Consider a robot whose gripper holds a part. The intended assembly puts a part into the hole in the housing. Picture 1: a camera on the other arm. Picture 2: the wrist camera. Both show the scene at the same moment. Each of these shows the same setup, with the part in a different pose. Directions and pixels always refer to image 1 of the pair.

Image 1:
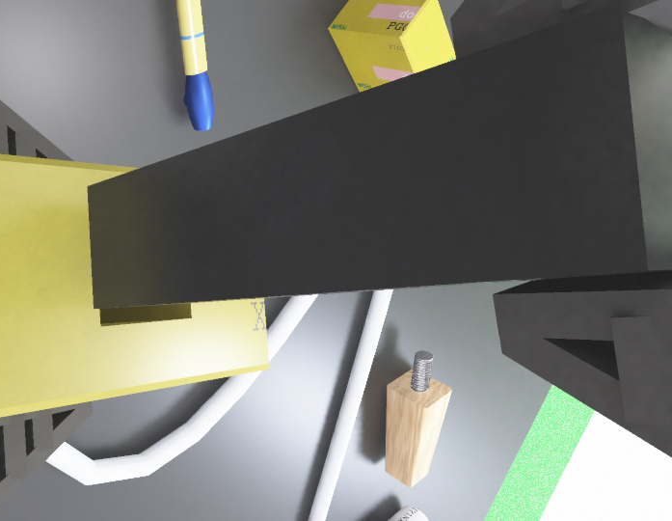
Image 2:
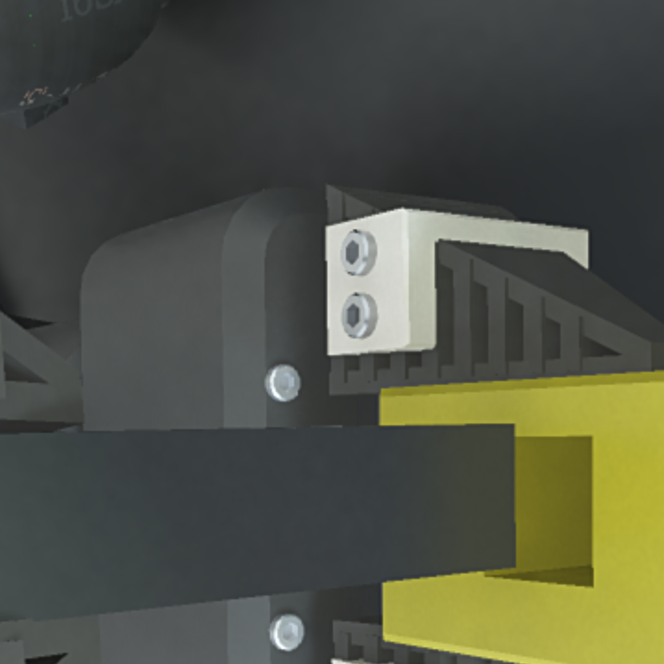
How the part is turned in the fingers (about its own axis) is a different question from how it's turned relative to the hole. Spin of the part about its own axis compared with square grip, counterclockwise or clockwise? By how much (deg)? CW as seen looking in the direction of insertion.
7 degrees clockwise

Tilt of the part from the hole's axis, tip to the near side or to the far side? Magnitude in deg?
2 degrees to the far side

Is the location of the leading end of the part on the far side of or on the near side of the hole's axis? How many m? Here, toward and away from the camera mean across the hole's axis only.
0.0043 m to the near side
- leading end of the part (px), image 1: (141, 247)

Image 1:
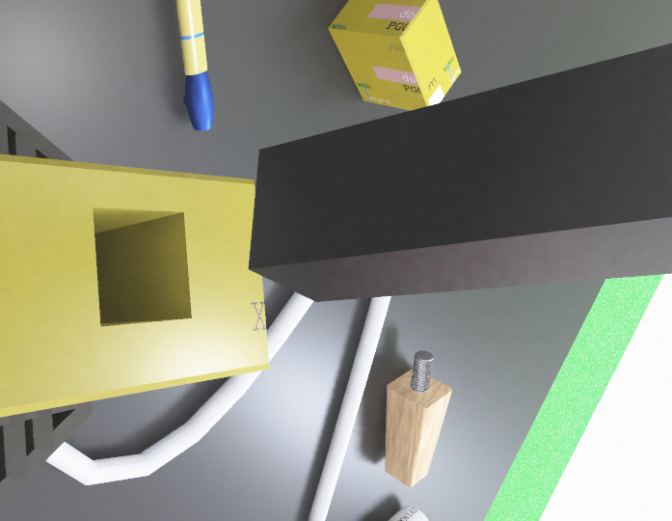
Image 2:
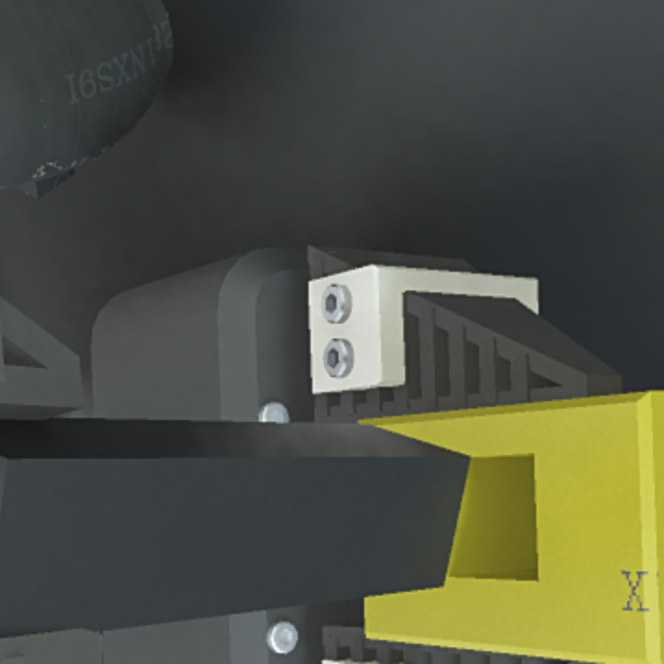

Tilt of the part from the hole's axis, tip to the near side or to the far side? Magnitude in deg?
9 degrees to the near side

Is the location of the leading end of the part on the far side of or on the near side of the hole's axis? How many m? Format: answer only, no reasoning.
0.0070 m to the far side
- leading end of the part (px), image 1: (288, 228)

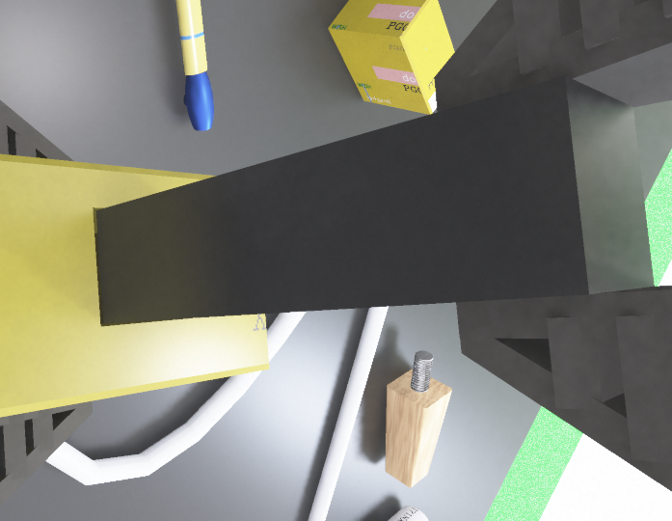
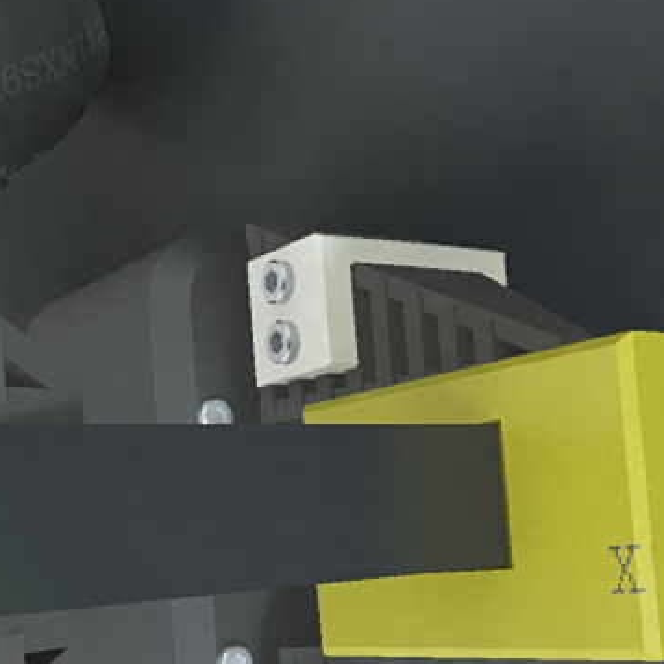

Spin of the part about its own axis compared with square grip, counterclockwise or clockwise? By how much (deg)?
0 degrees

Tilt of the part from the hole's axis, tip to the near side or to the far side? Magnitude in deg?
0 degrees

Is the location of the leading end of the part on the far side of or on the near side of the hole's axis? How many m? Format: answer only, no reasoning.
0.0000 m
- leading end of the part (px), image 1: (145, 265)

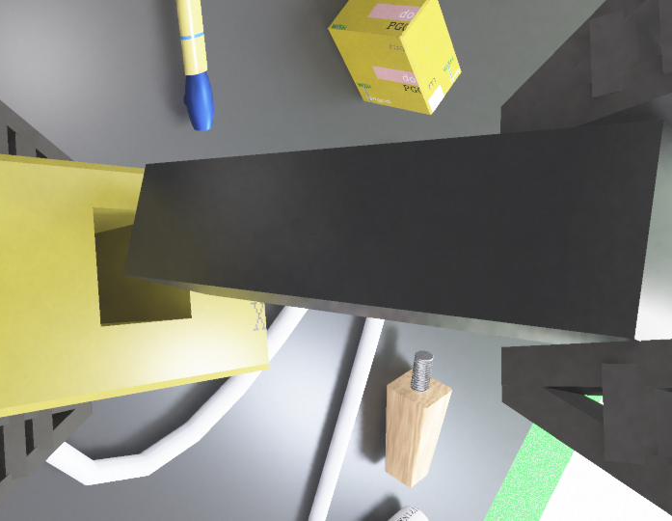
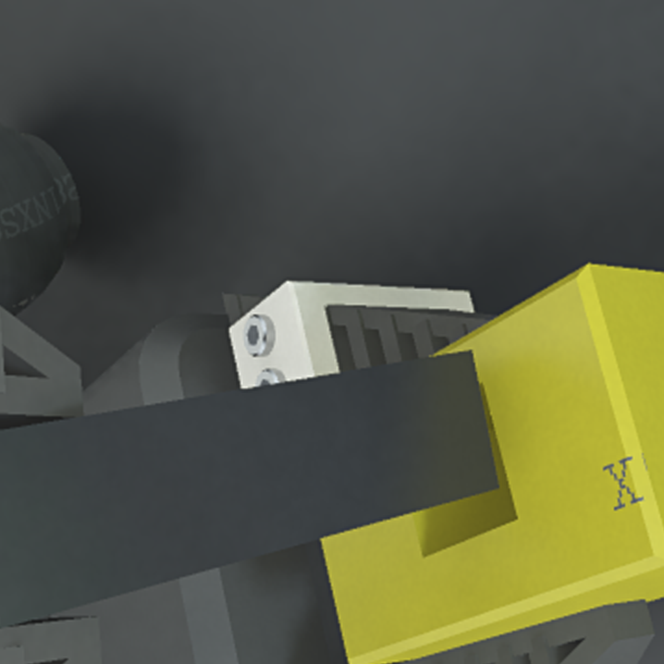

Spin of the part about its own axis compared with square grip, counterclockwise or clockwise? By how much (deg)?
0 degrees

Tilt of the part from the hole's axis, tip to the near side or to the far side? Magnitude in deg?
2 degrees to the far side

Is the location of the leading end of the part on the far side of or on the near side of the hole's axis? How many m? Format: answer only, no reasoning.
0.0035 m to the far side
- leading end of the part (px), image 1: (177, 232)
